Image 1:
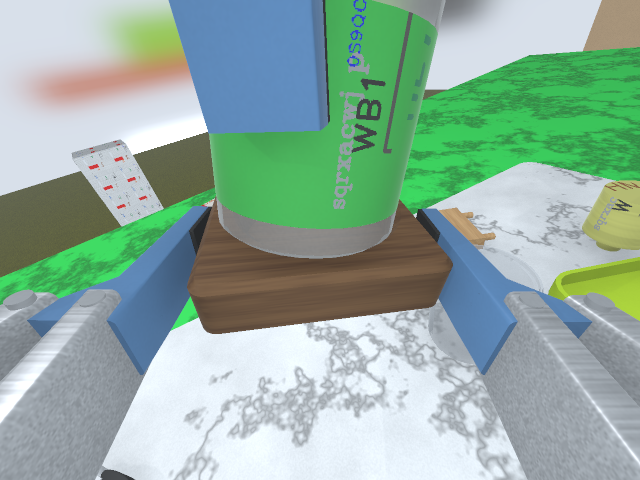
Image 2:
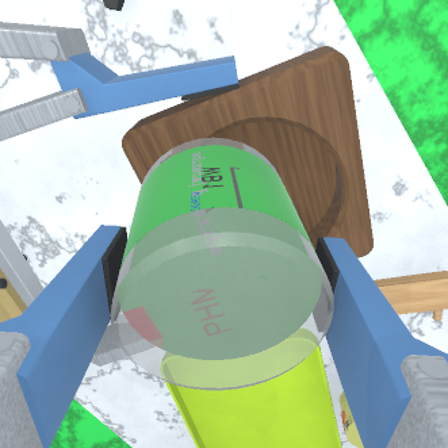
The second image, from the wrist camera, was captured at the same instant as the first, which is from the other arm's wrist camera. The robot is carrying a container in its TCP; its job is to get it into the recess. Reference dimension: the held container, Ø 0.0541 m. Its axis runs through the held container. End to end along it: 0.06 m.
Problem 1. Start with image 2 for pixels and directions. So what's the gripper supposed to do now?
Swing the container's tail end 9° left, pivoting on its leading end. Move the container 18 mm right. Then push it straight in.
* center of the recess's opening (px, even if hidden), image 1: x=317, y=202
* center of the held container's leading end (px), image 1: x=307, y=217
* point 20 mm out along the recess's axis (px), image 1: x=319, y=151
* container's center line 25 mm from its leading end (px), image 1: x=312, y=135
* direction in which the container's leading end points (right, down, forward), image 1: [-0.08, 0.88, 0.47]
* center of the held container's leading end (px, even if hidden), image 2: x=212, y=209
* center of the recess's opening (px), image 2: x=261, y=206
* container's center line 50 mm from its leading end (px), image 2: x=221, y=302
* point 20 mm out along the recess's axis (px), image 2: x=260, y=233
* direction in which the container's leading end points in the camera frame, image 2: [-0.06, -0.63, 0.77]
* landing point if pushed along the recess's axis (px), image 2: x=213, y=204
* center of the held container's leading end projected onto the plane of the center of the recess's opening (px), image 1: x=307, y=227
